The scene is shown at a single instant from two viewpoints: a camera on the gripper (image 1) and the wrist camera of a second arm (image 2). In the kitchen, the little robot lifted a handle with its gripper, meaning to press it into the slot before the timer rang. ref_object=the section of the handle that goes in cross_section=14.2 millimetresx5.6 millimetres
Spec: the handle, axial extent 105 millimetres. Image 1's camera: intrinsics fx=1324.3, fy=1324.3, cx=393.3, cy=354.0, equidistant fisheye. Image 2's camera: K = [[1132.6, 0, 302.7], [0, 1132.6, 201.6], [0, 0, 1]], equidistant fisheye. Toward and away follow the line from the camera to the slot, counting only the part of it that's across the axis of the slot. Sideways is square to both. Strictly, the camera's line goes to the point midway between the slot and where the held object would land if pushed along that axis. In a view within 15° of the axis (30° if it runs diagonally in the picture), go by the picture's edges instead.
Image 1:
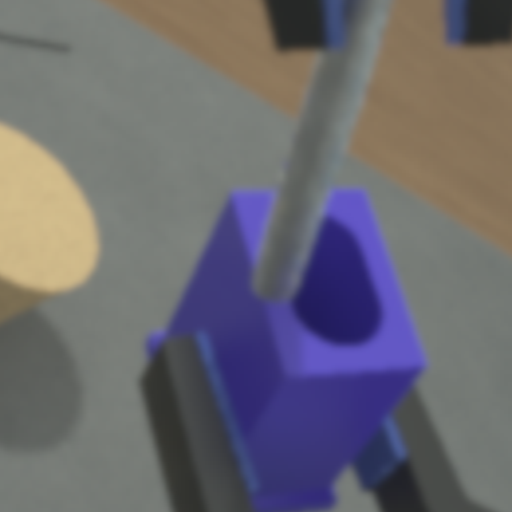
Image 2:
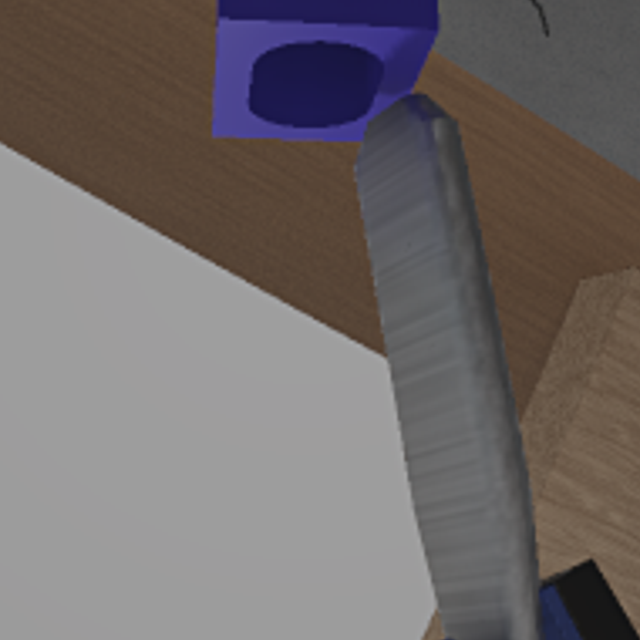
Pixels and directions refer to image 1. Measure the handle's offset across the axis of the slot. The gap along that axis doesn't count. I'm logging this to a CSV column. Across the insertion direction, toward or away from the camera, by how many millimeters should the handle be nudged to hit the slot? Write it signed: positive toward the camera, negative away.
-5.9

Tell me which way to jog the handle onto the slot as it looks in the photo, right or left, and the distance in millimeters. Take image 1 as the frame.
Right, 6.2 millimeters

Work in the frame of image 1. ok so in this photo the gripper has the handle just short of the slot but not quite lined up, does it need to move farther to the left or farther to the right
farther to the right

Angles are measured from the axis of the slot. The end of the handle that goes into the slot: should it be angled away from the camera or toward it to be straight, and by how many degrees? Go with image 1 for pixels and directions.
Toward the camera, 7°

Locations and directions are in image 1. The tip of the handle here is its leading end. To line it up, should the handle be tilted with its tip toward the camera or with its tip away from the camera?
Tilt it 7° with its tip toward the camera.

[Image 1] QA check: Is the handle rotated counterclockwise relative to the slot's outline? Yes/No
No

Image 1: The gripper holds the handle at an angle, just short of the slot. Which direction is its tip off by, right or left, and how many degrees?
Right, 6 degrees

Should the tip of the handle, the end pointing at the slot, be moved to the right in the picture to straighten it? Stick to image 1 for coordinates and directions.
No

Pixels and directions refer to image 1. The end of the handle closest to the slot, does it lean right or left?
It leans right.
